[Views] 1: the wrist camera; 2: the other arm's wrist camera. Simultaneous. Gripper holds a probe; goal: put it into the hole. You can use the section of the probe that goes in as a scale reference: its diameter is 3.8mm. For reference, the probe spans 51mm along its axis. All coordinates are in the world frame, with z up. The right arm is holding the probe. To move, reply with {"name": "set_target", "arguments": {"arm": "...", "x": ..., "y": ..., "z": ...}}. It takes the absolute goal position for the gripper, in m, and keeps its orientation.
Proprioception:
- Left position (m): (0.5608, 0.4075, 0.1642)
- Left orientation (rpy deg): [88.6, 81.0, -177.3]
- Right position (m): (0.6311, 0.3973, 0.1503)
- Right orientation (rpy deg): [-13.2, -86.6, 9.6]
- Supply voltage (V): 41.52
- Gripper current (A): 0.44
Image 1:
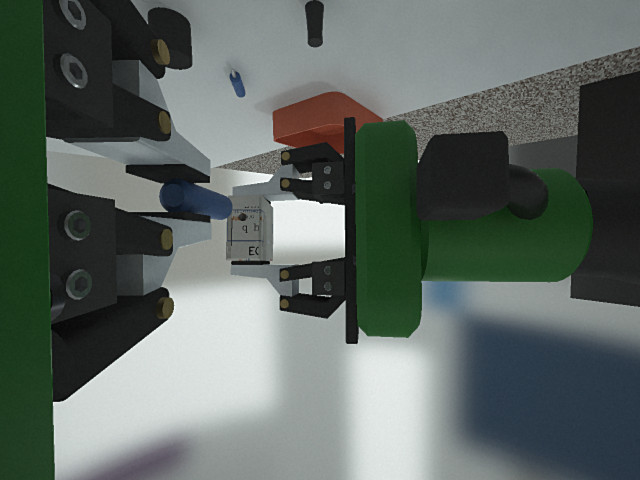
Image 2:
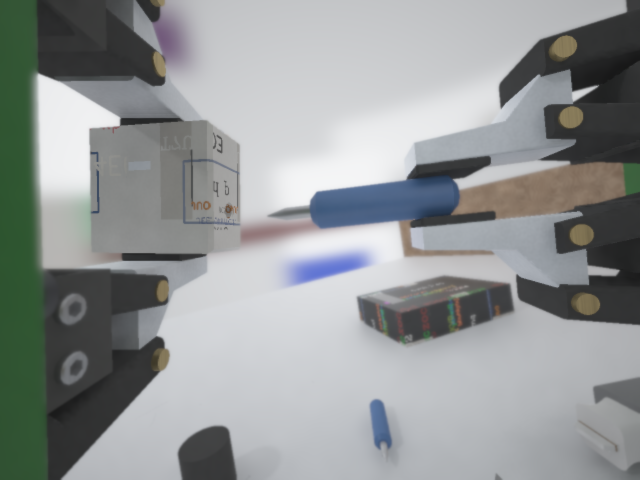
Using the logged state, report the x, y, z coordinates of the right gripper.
(0.6311, 0.3973, 0.1503)
